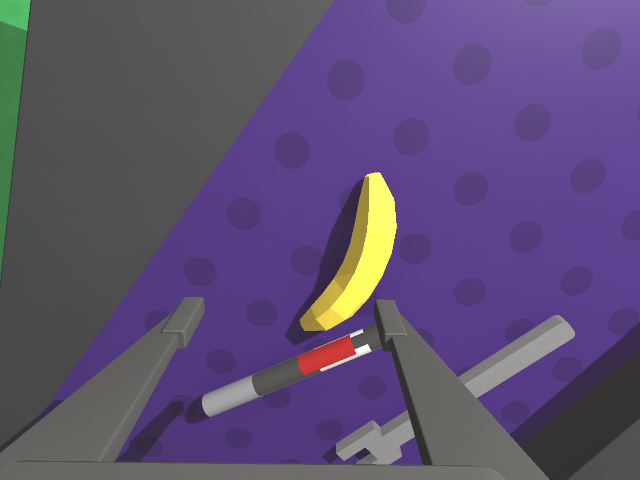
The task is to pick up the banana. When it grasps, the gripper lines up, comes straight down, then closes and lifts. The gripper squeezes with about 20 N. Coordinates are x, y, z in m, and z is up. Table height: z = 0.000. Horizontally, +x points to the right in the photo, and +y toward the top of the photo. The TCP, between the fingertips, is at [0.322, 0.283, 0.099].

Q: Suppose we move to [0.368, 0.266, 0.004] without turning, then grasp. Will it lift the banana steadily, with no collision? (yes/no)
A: yes
